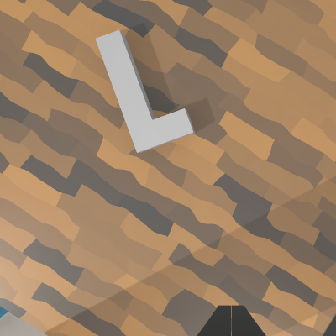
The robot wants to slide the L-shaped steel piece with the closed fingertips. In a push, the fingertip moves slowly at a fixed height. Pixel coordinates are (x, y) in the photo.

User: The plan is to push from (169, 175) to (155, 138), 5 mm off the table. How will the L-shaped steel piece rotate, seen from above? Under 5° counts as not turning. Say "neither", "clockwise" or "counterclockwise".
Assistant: neither
